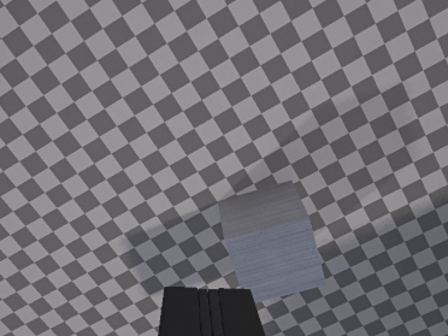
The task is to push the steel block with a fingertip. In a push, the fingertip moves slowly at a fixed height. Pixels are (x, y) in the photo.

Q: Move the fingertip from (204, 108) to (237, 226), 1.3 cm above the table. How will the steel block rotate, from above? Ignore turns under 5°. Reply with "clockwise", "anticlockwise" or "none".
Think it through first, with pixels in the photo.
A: In the photo, it goes mostly down.
The center of mass is at (269, 241).
The push's line passes left of the center of mass.
Pushing down, left of the center of mass, turns it counterclockwise.
Answer: anticlockwise
